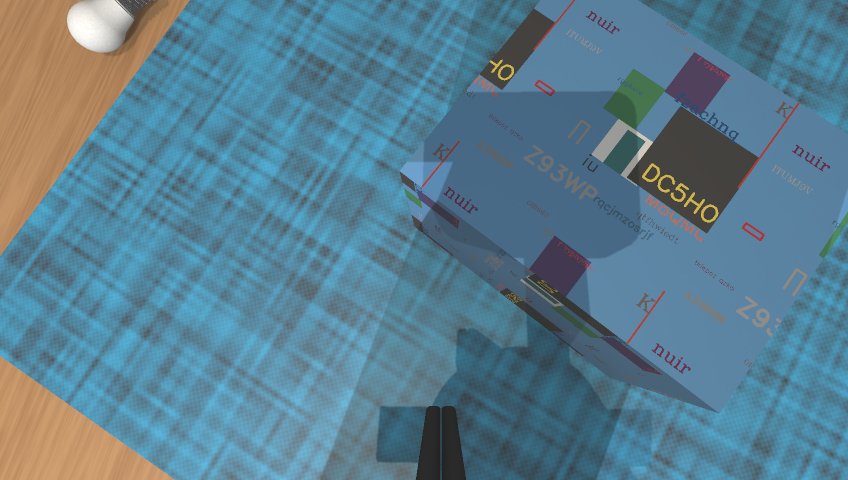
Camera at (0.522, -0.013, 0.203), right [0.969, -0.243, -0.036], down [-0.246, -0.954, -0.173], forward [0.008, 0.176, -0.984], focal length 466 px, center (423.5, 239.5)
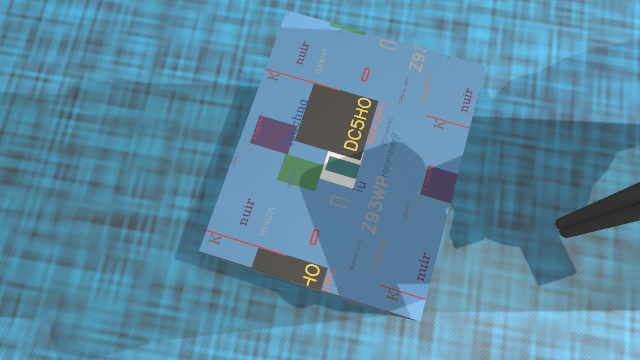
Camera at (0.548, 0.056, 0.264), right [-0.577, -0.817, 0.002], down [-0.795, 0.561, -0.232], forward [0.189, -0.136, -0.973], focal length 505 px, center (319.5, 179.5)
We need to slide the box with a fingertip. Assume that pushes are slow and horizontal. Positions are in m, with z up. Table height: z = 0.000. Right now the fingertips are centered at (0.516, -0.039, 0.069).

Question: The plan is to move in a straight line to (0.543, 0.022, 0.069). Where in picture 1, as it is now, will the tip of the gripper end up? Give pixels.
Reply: (479, 190)

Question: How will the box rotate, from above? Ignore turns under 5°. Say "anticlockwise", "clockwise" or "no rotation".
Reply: clockwise

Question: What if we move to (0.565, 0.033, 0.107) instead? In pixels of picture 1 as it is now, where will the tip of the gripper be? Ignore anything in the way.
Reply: (576, 67)

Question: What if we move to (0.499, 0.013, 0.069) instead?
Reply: (340, 255)

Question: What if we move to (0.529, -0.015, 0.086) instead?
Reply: (470, 322)

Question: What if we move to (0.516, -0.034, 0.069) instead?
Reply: (436, 404)

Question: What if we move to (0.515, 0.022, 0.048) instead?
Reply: (394, 225)

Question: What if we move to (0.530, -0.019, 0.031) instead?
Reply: (466, 333)
